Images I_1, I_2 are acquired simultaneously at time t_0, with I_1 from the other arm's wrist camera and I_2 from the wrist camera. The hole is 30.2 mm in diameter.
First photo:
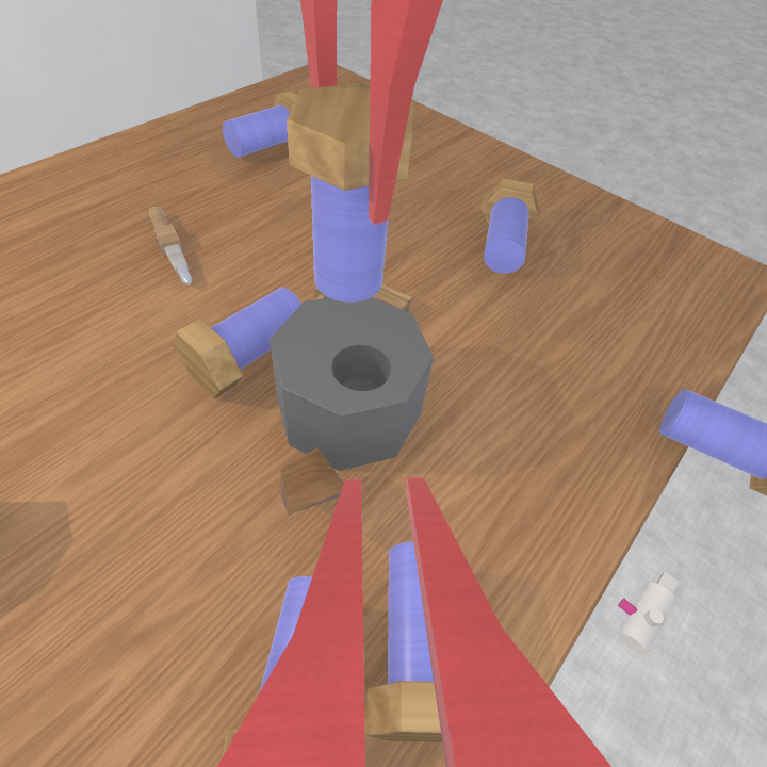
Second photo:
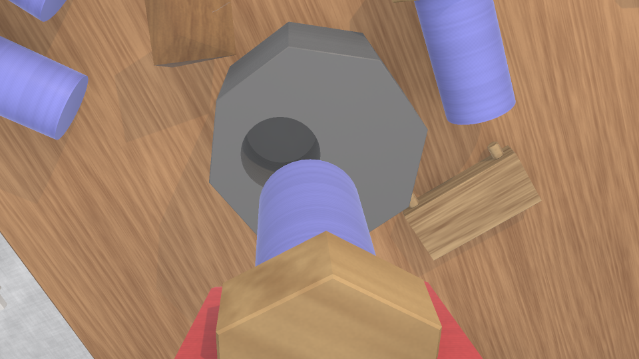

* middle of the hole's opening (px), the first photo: (361,367)
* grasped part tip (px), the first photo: (348,279)
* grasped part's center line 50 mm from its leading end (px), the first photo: (351,171)
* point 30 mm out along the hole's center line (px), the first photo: (364,325)
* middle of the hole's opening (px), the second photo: (280,154)
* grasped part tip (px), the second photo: (309,205)
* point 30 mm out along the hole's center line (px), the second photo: (279,188)
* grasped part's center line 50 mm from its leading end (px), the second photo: (320,309)
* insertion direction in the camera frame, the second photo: [-0.05, -0.41, 0.91]
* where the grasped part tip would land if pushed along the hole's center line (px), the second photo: (305,143)
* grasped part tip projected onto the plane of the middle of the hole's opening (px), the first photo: (345,357)
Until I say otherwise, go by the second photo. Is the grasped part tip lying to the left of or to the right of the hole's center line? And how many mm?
right, 9.2 mm
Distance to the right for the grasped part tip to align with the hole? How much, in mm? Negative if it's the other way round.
-9.2
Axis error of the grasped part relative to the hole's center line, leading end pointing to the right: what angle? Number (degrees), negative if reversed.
-1.1
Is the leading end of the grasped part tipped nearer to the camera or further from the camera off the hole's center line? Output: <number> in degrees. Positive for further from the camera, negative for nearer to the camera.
-0.3
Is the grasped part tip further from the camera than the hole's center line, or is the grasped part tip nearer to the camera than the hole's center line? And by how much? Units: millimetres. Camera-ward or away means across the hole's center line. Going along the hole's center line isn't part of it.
nearer, 4.5 mm
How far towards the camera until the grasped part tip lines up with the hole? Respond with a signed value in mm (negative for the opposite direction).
-4.5
